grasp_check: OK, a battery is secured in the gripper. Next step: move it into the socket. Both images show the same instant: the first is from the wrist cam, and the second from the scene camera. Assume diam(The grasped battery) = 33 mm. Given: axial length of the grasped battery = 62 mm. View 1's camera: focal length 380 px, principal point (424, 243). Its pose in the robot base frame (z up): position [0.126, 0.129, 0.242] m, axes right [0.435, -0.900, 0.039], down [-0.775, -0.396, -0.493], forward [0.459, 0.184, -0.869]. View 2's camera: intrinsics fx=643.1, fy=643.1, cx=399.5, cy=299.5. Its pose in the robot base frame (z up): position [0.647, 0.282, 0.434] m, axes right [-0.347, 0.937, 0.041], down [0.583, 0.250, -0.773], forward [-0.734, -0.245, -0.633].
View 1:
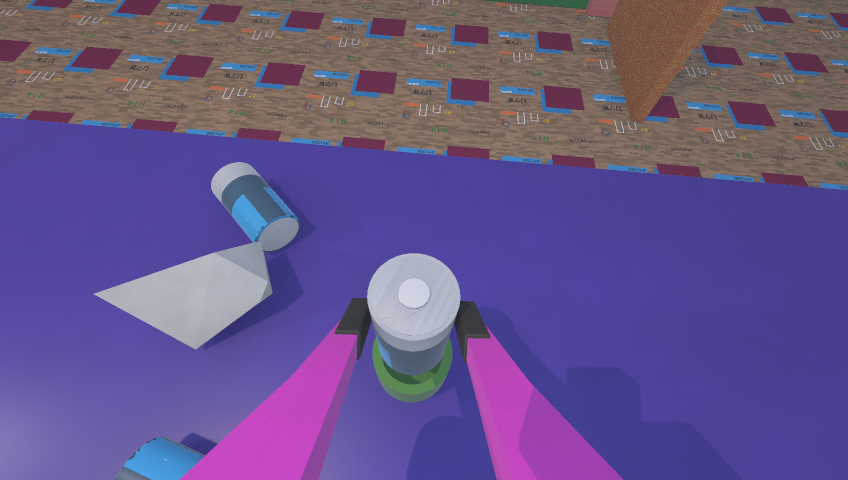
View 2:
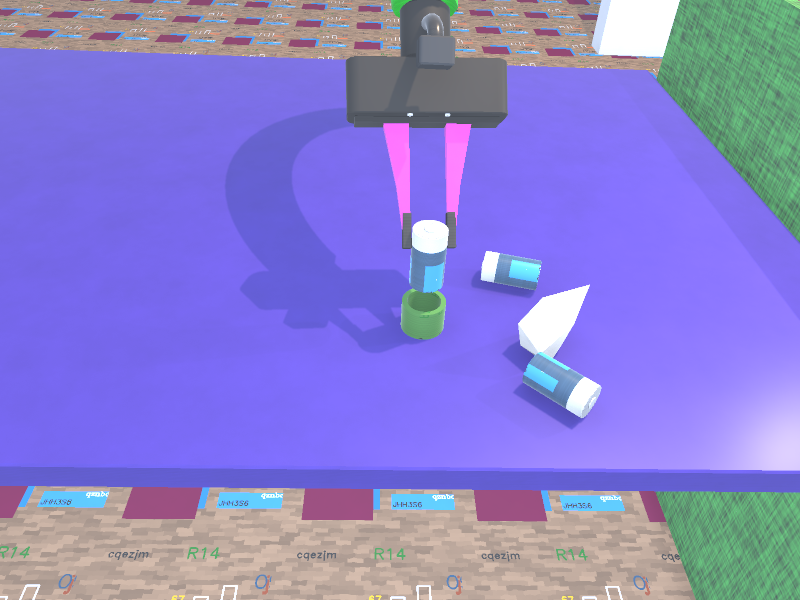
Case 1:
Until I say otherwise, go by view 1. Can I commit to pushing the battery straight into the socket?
Yes. It's lined up and straight, so slide it straight in.
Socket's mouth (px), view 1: (412, 351)
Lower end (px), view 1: (412, 340)
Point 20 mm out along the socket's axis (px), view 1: (413, 341)
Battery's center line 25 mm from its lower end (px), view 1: (412, 325)
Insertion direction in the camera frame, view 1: [-0.04, 0.49, 0.87]
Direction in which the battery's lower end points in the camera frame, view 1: [-0.04, 0.49, 0.87]
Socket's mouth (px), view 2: (424, 300)
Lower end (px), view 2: (426, 282)
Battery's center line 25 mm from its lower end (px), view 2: (427, 261)
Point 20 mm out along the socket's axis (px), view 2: (425, 284)
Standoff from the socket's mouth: 22.7 mm
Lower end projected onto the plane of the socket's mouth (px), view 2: (424, 300)
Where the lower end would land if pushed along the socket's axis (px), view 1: (411, 351)
